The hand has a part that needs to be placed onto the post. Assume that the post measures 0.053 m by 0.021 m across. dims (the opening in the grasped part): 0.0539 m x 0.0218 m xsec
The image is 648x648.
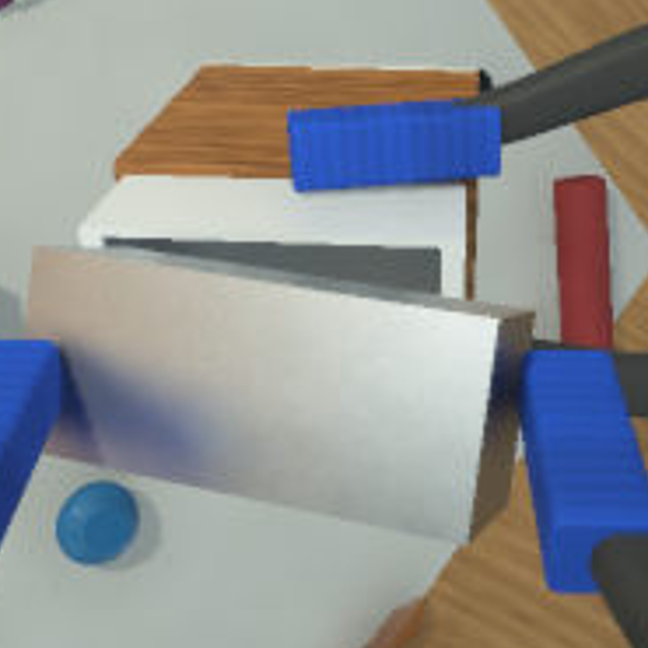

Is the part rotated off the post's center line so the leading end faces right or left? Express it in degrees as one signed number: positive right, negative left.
20

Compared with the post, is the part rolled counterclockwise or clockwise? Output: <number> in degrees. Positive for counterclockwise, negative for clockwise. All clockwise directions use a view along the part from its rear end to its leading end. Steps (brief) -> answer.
Across its leading end, its midline runs from [297, 461] to [321, 276]
Matched to the post, that would run from [302, 462] to [316, 276]
So it's rolled about 3° clockwise
Answer: -3

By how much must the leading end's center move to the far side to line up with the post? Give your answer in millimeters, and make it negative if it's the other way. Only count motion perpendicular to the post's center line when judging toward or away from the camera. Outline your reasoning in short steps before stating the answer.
Leading end at [309, 369], post at [272, 304]
Gap along the axis ≈ 14.3 mm
Pushed straight on, it lands at [322, 322]
Its miss has a component of 2.5 px to the far side
Scale that way ≈ 6.46 px/mm
Offset = 2.5 / 6.46 = 0.4 mm
Answer: -0.4

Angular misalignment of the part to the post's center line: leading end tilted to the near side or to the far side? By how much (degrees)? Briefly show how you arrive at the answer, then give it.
Leading end at [309, 369]
20 mm back along its center line: [245, 385]
If it were straight, that would be at [287, 450]
The difference has a component of 40.2 px to the near side
At about 7.67 px/mm, that's 40.2 / 7.67 = 5.2 mm
Its rear end leans asin(5.2 / 20) = 15° that way, so its leading end points to the far side
Answer: 15° to the far side

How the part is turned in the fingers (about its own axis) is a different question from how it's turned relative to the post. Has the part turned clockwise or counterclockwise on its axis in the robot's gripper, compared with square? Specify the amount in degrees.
7° clockwise

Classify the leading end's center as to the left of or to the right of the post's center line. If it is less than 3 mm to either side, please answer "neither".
Right

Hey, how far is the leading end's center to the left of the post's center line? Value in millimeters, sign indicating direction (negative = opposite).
-7.4

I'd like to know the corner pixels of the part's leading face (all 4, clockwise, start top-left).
[128, 246], [536, 310], [508, 504], [107, 422]

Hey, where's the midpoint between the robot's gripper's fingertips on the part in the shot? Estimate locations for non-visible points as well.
[291, 376]

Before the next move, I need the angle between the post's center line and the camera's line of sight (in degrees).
26

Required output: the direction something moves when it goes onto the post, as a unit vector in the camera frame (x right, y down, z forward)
[0.06, -0.38, 0.92]

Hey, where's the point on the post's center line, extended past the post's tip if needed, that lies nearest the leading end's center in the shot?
[255, 349]
